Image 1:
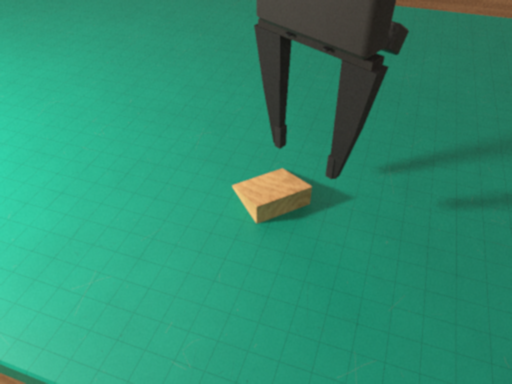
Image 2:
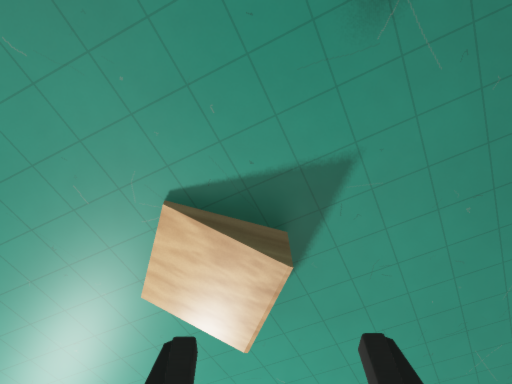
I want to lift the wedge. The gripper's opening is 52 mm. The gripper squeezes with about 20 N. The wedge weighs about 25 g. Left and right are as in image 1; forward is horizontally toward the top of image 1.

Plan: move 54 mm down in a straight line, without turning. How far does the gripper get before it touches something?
About 41 mm
